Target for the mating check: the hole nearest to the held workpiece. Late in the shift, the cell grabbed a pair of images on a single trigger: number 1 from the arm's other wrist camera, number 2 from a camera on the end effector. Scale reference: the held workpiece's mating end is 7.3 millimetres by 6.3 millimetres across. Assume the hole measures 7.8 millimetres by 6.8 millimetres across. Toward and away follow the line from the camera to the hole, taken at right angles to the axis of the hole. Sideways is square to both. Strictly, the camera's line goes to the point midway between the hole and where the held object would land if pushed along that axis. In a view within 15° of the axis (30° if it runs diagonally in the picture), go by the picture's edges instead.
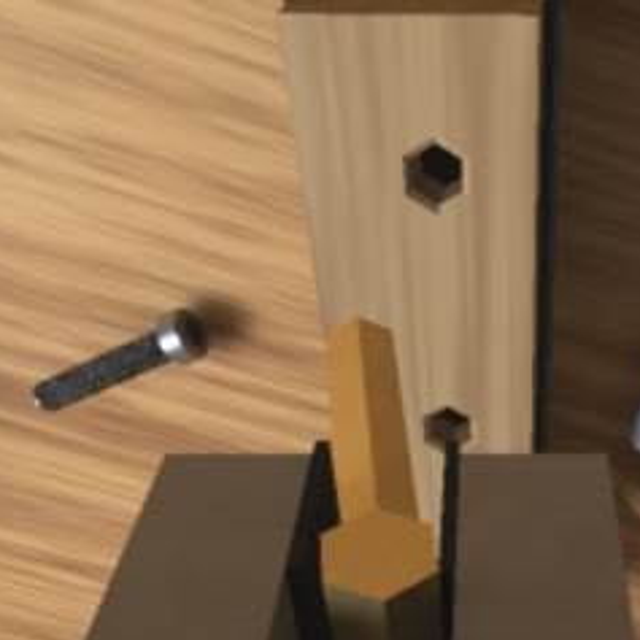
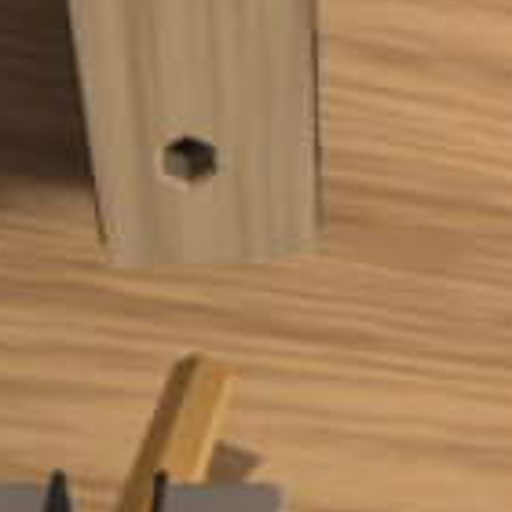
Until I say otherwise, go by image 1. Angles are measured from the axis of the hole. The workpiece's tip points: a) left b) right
a
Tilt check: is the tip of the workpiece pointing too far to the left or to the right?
left
